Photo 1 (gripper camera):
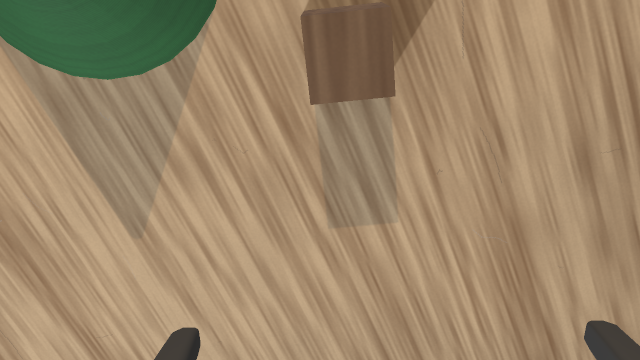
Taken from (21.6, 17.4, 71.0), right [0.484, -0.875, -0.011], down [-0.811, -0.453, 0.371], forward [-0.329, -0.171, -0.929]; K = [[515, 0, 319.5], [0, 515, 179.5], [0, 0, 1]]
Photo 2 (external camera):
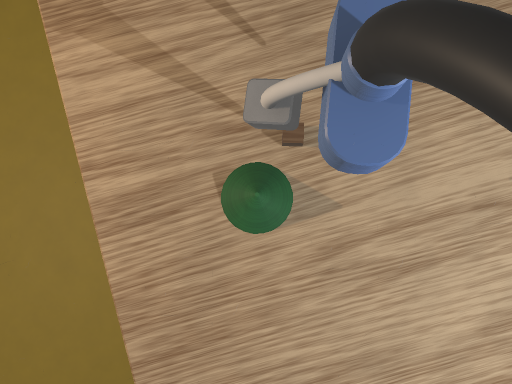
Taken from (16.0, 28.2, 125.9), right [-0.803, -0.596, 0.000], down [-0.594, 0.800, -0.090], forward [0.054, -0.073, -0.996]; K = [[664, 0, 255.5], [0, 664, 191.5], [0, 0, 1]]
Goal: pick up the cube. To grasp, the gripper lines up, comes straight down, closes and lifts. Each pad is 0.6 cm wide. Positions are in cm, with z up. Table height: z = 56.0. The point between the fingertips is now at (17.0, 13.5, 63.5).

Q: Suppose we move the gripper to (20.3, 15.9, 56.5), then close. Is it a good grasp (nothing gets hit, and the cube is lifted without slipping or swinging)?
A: Yes

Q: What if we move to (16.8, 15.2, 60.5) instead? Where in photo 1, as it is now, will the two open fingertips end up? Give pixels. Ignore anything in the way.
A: (161, 227) and (460, 221)
